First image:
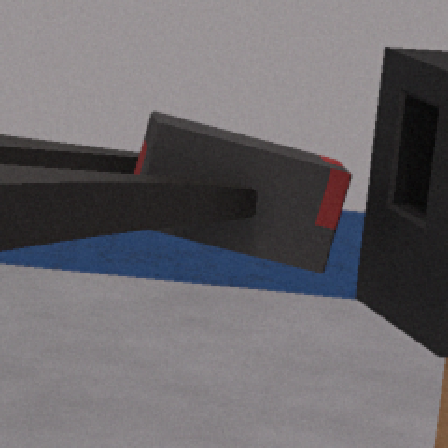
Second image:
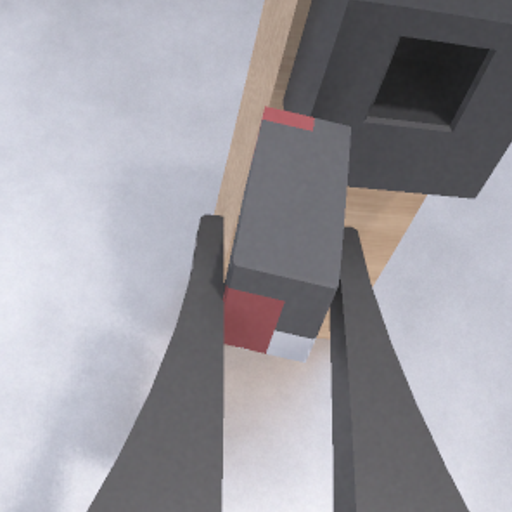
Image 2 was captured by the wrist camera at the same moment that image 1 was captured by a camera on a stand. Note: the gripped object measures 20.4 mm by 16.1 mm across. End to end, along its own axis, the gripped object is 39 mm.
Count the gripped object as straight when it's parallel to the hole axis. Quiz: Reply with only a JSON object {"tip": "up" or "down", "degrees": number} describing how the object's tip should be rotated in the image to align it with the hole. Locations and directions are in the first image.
{"tip": "up", "degrees": 12}
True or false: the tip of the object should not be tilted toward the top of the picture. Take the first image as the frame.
False
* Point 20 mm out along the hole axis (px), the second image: (445, 174)
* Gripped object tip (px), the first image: (331, 216)
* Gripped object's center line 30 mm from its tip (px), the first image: (185, 178)
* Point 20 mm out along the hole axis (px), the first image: (312, 152)
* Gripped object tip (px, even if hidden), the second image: (296, 156)
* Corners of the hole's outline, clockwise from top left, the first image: (401, 93), (437, 108), (423, 223), (388, 203)
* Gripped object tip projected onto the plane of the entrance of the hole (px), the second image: (294, 131)
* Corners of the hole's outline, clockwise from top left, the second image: (401, 39), (490, 52), (450, 129), (368, 119)
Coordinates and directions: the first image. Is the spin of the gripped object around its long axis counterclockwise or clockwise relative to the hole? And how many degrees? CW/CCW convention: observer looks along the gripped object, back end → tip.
0°
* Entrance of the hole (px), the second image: (427, 87)
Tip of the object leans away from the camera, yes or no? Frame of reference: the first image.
No
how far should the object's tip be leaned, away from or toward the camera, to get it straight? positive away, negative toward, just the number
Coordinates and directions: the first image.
+9°
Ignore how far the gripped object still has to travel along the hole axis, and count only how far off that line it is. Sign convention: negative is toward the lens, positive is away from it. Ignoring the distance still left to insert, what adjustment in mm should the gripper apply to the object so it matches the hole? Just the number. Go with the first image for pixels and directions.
-25
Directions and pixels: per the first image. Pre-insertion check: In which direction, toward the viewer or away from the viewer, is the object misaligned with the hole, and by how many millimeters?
Away from the viewer, 25 mm
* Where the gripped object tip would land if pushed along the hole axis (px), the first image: (360, 217)
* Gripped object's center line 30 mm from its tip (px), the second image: (278, 274)
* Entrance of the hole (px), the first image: (412, 157)
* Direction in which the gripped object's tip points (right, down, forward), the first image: [0.94, 0.25, 0.22]
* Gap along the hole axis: 6 mm
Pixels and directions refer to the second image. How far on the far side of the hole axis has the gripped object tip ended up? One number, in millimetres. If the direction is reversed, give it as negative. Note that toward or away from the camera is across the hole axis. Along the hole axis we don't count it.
7
